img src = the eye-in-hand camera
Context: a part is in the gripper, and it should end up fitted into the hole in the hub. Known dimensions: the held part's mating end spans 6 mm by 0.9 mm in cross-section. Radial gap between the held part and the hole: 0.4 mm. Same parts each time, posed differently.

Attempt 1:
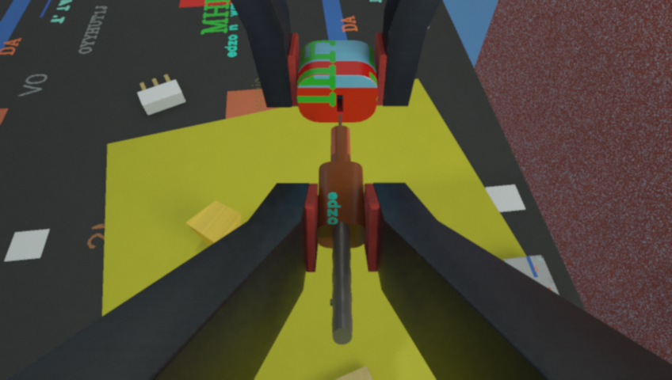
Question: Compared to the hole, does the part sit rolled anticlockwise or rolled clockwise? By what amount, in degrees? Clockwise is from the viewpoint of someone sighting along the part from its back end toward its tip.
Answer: 0°
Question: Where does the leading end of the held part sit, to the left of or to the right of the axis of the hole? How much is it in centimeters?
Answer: 0.00 cm
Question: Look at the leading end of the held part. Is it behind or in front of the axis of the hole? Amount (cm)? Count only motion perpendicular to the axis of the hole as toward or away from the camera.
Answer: 0.00 cm

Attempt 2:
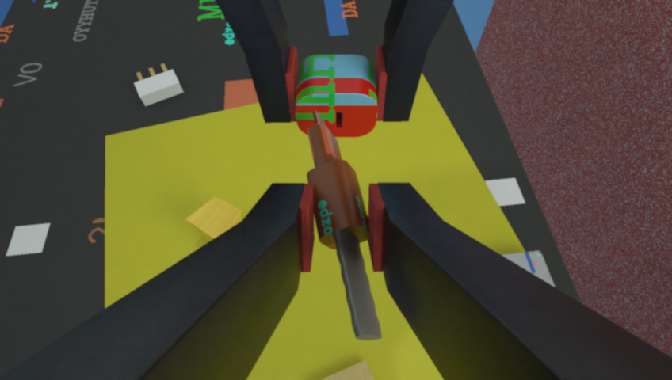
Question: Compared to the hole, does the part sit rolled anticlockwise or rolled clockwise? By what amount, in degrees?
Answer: 24° anticlockwise
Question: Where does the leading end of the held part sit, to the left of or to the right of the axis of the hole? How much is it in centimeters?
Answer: 0.60 cm left
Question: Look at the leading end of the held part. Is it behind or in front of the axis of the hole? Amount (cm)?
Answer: 0.46 cm in front

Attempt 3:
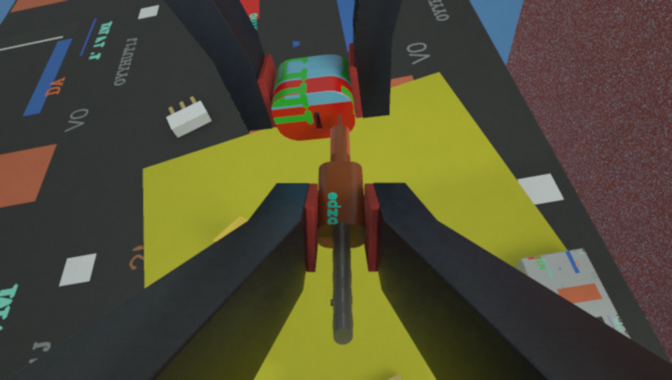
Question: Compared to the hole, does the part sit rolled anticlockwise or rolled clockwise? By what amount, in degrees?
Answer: 8° clockwise
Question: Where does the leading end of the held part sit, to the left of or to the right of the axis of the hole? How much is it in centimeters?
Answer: 0.64 cm right
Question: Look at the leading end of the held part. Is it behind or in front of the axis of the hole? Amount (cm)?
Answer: 0.15 cm in front

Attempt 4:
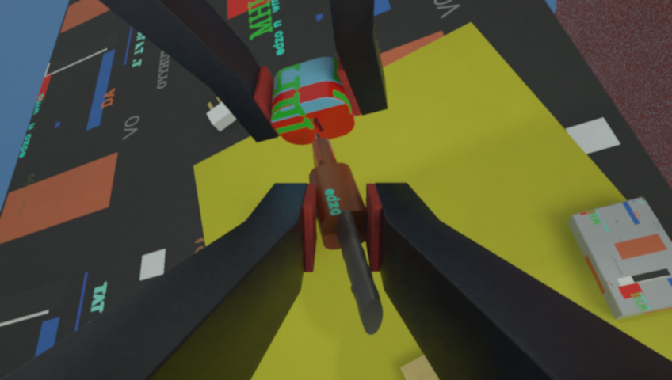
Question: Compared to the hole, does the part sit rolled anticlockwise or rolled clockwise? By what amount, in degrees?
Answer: 19° clockwise
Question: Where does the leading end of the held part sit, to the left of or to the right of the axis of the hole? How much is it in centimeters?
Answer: 0.01 cm left
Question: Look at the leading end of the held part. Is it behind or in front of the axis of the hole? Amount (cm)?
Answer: 0.25 cm behind

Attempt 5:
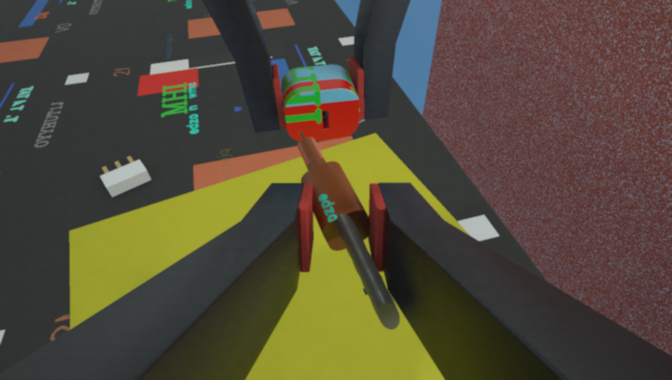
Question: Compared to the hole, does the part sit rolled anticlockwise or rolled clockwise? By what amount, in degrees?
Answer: 15° anticlockwise
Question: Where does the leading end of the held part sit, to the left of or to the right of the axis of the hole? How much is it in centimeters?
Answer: 0.78 cm left
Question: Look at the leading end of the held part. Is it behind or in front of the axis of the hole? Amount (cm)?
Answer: 0.19 cm in front
